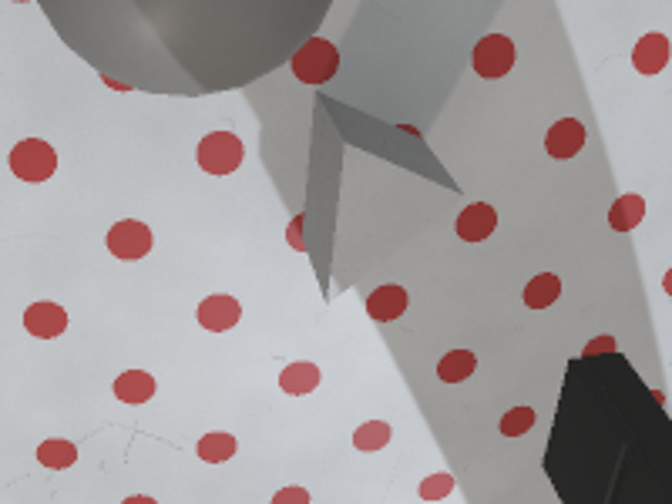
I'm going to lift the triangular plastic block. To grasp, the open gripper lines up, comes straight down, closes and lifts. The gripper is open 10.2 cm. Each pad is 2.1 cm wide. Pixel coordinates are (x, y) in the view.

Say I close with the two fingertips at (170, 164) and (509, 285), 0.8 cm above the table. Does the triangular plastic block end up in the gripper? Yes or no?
Yes
